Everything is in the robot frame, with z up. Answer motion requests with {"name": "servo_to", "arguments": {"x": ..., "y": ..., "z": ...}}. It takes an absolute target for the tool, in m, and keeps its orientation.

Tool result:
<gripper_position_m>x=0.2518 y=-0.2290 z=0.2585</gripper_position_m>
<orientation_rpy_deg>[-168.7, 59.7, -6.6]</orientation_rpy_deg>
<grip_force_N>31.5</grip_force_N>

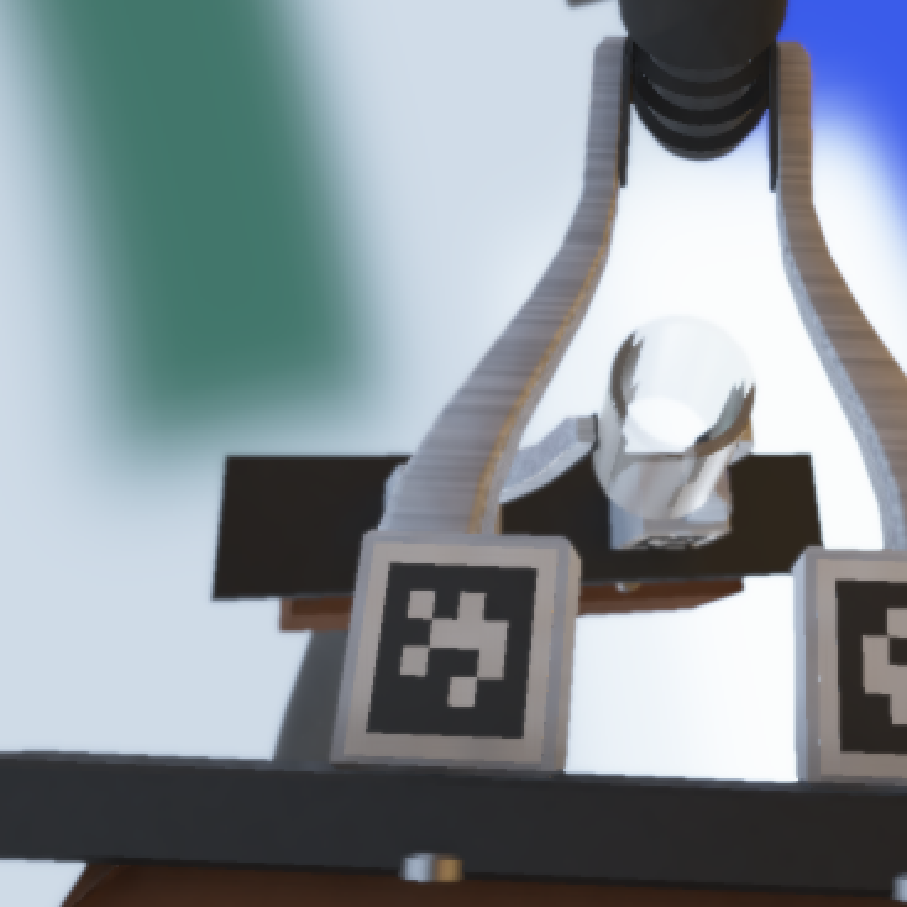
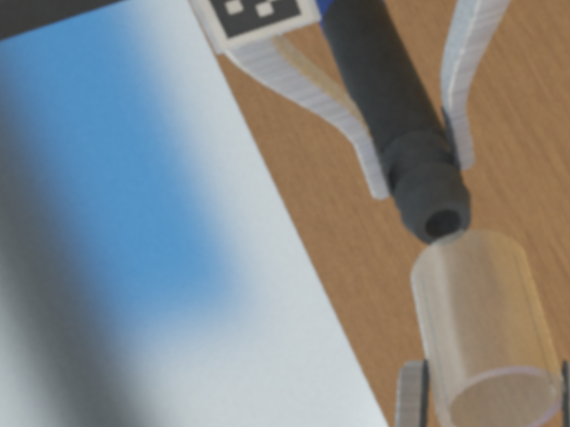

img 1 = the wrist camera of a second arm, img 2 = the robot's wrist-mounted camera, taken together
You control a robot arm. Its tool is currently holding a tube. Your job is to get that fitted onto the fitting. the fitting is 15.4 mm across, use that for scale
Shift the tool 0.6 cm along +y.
{"name": "servo_to", "arguments": {"x": 0.2518, "y": -0.2230, "z": 0.2585}}
